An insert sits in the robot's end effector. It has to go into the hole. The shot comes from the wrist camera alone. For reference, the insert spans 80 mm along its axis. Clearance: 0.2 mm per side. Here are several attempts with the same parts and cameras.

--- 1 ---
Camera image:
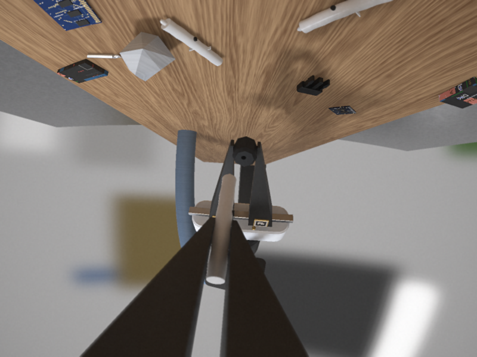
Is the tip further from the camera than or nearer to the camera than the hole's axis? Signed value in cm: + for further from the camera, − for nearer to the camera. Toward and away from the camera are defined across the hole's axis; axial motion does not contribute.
-0.03

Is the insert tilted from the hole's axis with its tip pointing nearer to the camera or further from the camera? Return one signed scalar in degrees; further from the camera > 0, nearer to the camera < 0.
2
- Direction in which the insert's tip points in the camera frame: [0.06, -0.67, 0.74]

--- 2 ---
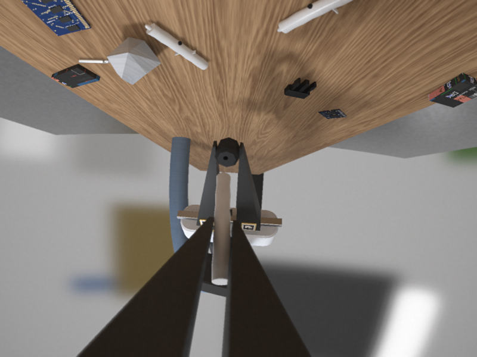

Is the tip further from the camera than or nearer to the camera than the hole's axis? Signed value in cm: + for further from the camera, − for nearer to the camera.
-0.31

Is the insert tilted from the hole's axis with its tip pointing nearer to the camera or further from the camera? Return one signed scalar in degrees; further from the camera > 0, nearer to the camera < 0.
-2
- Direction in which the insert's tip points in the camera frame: [-0.03, -0.71, 0.71]

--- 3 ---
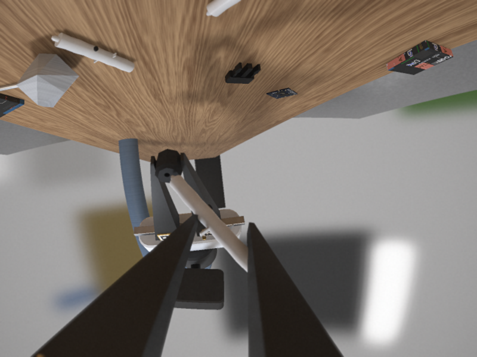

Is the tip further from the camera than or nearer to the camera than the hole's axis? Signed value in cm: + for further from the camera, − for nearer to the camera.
-0.09
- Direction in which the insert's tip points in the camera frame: [-0.67, -0.61, 0.43]

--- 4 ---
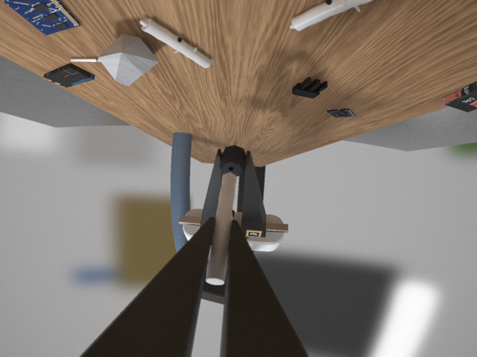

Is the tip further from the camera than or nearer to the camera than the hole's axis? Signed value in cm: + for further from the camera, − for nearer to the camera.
0.00

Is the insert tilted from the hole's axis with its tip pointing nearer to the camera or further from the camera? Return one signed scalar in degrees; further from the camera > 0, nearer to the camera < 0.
0
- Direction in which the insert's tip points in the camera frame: [0.07, -0.70, 0.71]
